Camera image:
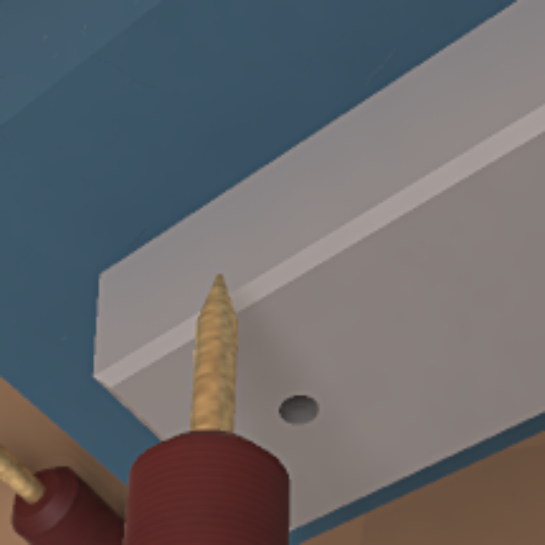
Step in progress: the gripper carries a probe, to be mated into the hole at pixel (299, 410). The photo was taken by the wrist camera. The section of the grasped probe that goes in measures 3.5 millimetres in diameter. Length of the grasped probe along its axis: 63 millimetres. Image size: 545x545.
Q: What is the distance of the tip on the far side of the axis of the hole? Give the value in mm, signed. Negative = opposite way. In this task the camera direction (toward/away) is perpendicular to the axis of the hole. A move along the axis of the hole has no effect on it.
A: -17

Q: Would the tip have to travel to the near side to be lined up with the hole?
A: no

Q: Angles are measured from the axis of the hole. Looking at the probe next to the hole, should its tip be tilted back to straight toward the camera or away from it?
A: Its tip should be tilted back away from the camera.

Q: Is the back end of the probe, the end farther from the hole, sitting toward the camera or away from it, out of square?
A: Away from it

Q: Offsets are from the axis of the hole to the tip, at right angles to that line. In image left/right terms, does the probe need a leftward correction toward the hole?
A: No
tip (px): [219, 275]
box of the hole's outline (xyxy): [279, 395, 318, 424]
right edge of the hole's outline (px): [319, 409]
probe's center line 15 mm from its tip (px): [212, 421]
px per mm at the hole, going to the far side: 7.8
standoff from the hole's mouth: 2 mm
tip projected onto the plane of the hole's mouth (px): [219, 261]
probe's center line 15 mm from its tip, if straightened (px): [221, 404]
